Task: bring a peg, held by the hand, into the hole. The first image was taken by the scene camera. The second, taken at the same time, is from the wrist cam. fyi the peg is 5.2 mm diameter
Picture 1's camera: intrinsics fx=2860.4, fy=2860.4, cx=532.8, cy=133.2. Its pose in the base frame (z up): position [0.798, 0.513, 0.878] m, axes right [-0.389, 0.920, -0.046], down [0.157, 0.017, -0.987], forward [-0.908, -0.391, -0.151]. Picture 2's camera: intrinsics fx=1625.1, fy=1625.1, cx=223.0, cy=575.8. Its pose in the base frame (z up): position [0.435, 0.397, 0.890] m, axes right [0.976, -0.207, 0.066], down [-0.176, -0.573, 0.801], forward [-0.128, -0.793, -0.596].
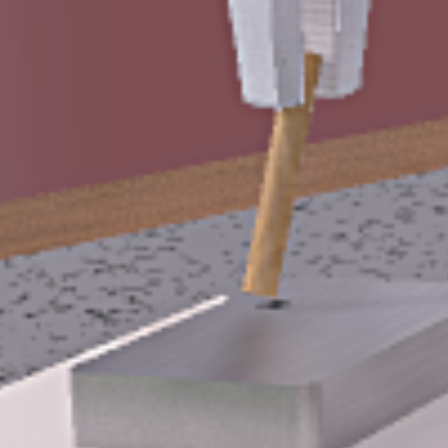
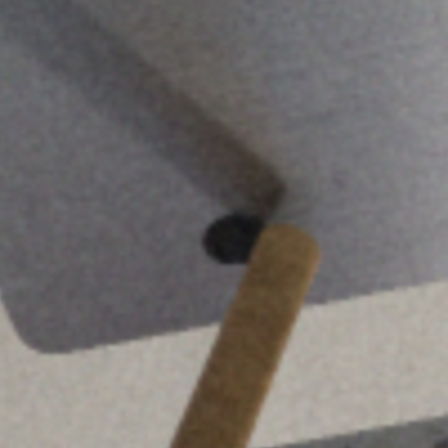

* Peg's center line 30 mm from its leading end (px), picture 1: (297, 99)
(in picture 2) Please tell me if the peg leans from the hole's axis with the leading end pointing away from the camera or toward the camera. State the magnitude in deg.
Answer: Away, 4 degrees
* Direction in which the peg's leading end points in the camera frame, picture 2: [0.28, -0.75, 0.60]
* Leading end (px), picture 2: (288, 250)
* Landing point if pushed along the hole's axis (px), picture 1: (260, 310)
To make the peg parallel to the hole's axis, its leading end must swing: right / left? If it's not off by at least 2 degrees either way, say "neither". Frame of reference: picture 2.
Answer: Left
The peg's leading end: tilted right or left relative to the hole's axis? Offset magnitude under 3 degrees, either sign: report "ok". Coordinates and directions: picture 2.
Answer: Right
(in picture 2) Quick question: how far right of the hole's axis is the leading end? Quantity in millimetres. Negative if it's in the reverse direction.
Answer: +4.1
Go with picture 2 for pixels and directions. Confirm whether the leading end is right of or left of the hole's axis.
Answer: Right
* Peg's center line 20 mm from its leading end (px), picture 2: (218, 422)
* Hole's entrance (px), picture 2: (236, 239)
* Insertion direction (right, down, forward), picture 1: [0.05, 0.99, 0.15]
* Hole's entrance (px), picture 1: (273, 304)
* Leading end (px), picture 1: (259, 294)
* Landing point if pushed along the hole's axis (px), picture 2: (286, 229)
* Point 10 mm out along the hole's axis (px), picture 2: (245, 326)
